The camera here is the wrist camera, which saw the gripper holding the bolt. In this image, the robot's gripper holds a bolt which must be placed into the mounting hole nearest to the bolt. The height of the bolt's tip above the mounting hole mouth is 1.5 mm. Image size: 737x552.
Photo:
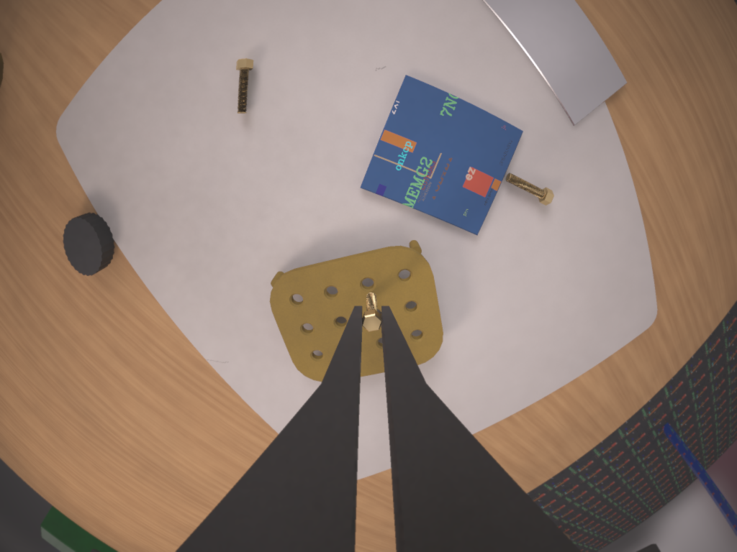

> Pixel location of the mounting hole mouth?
(367, 284)
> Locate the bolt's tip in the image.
(371, 296)
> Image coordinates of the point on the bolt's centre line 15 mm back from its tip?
(371, 310)
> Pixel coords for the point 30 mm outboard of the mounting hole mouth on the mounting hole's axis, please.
(367, 313)
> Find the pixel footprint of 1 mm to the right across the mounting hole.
2.1
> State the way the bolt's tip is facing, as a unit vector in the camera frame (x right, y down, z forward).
[0.00, -0.35, 0.94]
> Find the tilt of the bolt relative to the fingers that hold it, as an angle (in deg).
3
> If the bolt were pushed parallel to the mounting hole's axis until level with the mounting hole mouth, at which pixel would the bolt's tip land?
(371, 295)
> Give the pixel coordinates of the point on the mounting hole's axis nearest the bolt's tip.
(367, 285)
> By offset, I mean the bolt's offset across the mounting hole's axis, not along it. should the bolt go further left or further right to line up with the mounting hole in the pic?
further left
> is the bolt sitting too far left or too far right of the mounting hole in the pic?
too far right
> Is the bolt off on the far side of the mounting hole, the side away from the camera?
Yes
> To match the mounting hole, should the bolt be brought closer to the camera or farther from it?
Closer
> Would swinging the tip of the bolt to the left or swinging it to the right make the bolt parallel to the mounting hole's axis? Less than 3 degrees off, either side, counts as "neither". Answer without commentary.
neither
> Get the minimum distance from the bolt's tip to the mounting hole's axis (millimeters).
6.0
